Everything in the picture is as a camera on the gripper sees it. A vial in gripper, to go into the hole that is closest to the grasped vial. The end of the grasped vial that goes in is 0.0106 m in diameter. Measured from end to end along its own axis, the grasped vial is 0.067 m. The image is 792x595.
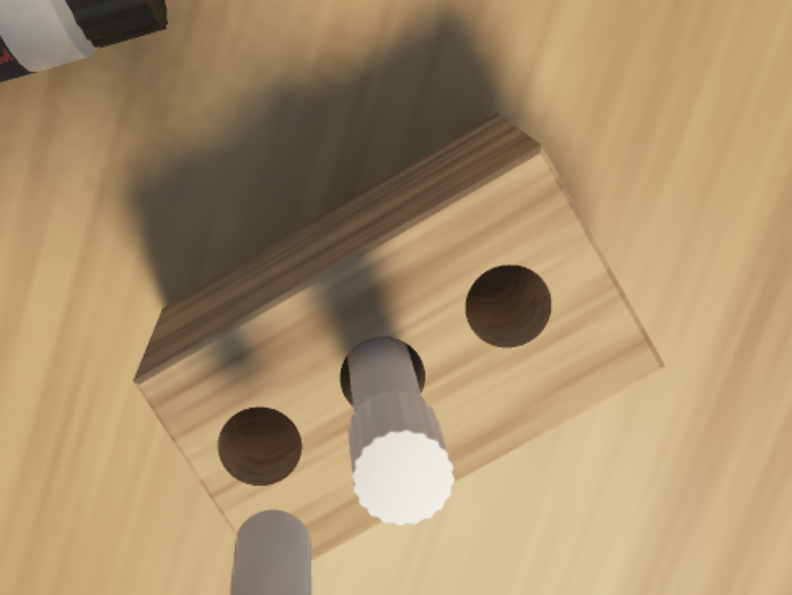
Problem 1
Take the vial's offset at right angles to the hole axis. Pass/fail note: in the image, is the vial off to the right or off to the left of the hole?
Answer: Off to the right
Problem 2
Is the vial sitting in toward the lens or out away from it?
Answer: out
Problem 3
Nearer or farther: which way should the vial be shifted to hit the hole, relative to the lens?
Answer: Nearer
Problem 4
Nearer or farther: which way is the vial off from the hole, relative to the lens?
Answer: Farther
